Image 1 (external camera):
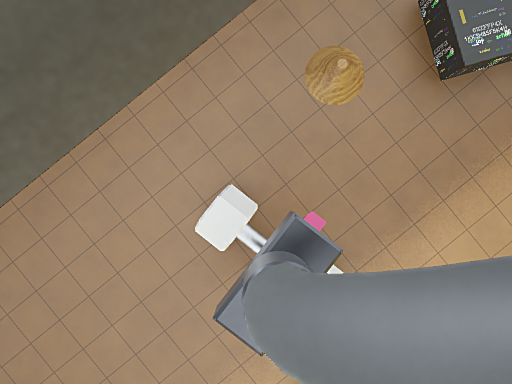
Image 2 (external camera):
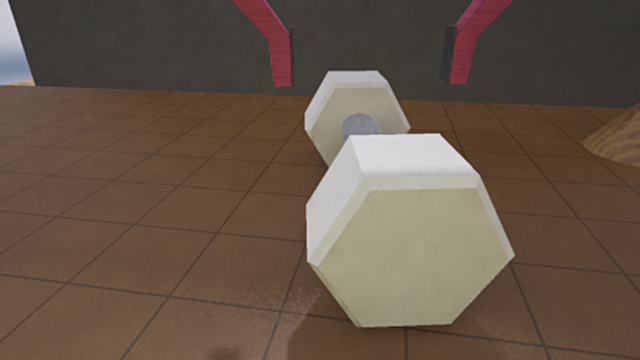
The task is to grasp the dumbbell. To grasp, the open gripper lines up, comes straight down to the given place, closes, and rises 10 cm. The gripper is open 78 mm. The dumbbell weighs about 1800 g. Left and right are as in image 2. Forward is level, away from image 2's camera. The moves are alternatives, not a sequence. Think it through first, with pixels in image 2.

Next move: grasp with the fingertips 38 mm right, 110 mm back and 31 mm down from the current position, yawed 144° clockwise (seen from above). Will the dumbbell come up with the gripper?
Open fingertips: (460, 326) and (583, 218)
Their height above the table: 43 mm
Way in: clear.
Between the pads: nothing. They close 8 mm to the side of it.
Answer: No

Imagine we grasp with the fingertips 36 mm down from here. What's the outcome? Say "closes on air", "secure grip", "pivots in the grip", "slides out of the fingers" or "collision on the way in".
Open fingertips: (296, 148) and (434, 145)
Their height above the table: 38 mm
Way in: clear.
The fingers overlap it by 6 mm from their tips.
They meet a corner or a slope.
That's too steep for friction to hold.
Answer: slides out of the fingers

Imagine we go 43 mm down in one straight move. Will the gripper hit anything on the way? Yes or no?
Path of the gripper's tip: (369, 82) to (365, 159)
Height above the table: 74 mm to 31 mm
Nothing is in the way.
Answer: No

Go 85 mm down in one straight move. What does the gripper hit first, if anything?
Path of the gripper's tip: (369, 82) to (362, 221)
Height above the table: 74 mm to -11 mm
After 75 mm, a finger hits the table at (431, 209).
Answer: The table
